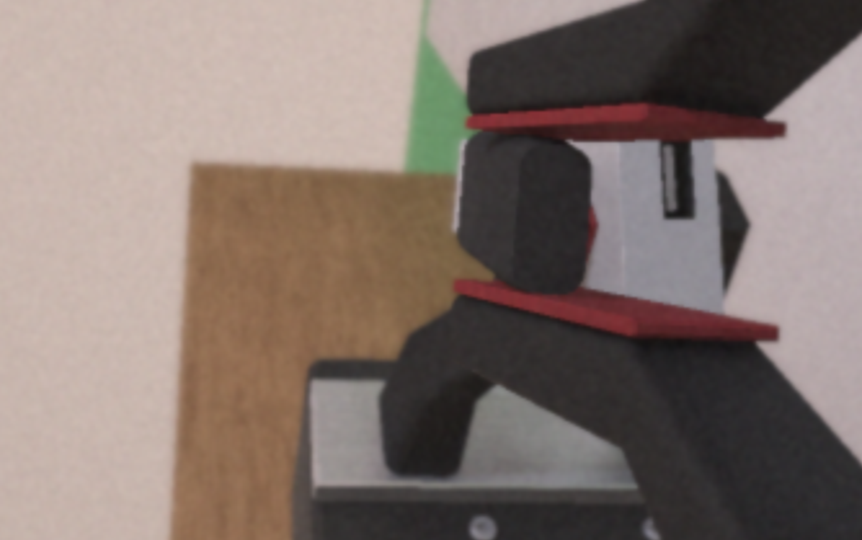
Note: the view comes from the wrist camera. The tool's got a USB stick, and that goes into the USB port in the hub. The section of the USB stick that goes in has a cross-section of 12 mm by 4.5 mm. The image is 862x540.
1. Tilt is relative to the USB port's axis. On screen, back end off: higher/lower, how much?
Lower, 4°
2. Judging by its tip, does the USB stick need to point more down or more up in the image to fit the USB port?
down
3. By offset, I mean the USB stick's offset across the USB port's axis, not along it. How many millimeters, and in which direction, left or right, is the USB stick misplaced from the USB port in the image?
34.9 mm, left
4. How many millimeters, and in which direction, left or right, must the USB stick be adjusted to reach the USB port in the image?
34.9 mm, right
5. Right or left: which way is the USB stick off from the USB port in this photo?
It's off to the left.
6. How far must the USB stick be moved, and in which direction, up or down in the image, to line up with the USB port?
1.4 mm up
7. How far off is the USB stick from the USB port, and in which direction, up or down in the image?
1.4 mm down
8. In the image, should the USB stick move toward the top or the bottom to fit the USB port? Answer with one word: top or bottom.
top
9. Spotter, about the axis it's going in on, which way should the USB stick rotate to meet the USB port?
Counterclockwise
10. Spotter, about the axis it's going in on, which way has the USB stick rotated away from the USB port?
Clockwise
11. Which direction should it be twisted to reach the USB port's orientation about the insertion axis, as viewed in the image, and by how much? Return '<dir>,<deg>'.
counterclockwise,6
